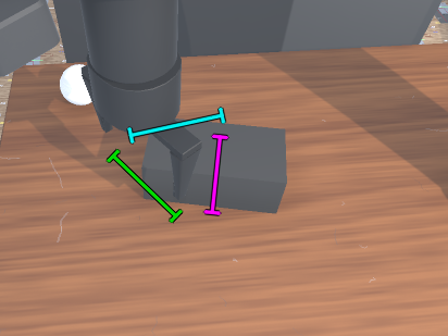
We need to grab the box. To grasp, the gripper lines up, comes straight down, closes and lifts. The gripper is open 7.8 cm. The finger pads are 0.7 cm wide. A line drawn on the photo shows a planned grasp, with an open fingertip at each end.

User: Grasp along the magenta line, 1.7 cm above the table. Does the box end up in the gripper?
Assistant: Yes
